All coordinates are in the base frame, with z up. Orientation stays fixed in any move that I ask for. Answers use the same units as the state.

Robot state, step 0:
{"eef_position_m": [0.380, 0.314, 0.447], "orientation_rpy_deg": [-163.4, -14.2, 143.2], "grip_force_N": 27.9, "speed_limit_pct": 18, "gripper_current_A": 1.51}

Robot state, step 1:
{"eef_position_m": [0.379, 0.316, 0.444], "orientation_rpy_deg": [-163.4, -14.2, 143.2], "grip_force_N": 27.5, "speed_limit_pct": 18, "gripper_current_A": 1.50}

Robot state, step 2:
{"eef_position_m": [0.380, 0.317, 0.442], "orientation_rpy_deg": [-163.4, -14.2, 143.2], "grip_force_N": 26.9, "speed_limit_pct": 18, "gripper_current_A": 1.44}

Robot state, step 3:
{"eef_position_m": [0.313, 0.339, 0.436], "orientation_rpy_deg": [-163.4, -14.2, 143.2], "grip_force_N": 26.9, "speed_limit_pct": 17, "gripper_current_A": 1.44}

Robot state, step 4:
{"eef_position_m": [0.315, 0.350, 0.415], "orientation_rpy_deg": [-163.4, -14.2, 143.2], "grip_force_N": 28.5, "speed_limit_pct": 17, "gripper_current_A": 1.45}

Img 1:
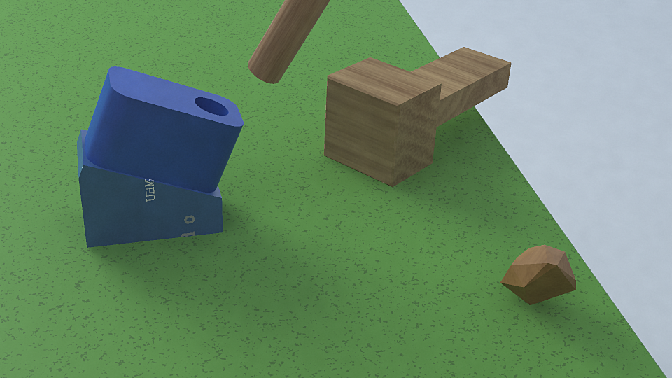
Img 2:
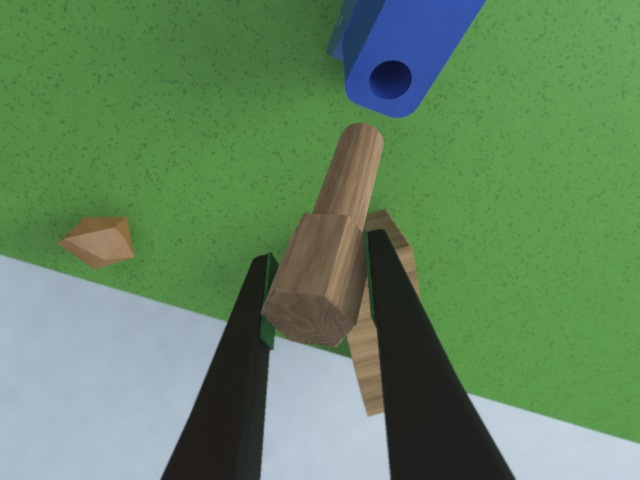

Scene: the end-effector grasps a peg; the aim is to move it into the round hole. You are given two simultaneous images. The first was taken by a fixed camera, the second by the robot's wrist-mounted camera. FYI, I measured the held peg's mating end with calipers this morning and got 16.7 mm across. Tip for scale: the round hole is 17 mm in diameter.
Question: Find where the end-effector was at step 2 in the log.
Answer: [0.380, 0.317, 0.442]
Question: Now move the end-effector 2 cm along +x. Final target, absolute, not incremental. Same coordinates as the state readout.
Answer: [0.335, 0.350, 0.415]
